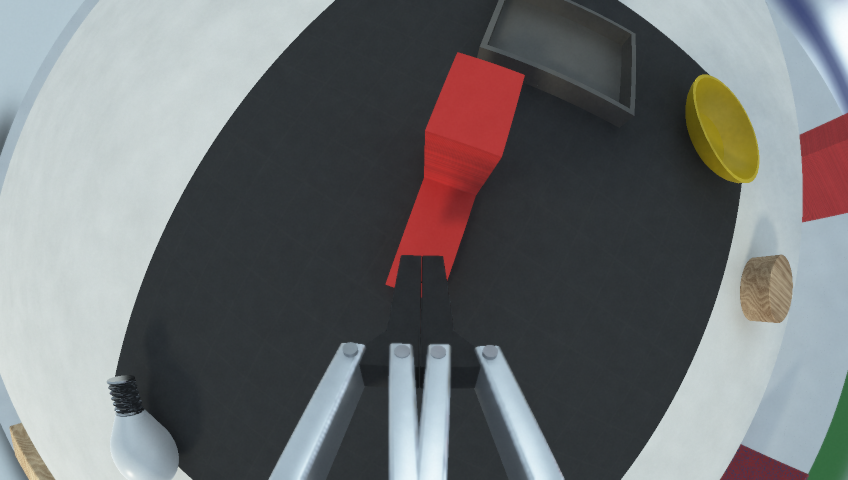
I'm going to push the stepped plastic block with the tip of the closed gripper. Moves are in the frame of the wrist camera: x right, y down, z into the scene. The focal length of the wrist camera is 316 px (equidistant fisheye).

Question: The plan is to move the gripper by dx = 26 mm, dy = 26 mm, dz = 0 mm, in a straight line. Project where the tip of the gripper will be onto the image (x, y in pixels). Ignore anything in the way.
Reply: [481, 325]

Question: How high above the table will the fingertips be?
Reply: 42 mm

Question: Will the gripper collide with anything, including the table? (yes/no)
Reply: no

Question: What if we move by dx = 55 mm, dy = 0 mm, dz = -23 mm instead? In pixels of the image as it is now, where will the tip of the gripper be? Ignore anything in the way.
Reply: [567, 270]

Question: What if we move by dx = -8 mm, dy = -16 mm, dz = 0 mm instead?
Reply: [402, 230]
